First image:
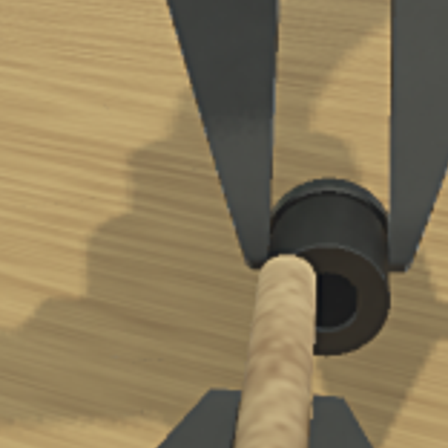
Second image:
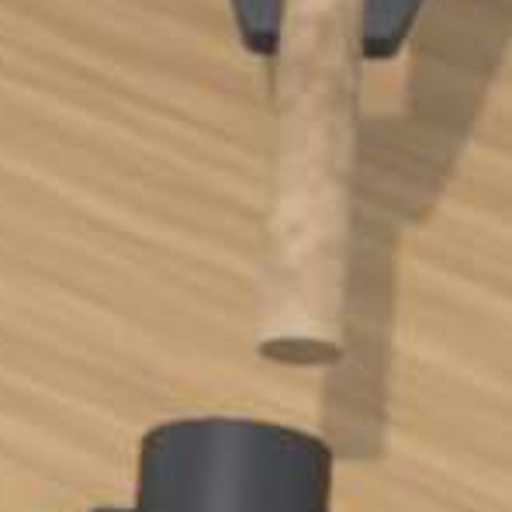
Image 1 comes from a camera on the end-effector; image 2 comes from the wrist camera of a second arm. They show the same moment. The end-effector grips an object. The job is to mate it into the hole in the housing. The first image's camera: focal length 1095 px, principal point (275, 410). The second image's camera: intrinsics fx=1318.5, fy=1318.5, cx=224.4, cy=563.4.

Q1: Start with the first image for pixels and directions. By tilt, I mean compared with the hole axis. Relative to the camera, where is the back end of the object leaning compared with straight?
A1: Toward the camera

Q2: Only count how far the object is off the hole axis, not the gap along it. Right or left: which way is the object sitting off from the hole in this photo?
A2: left

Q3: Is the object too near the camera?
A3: Yes
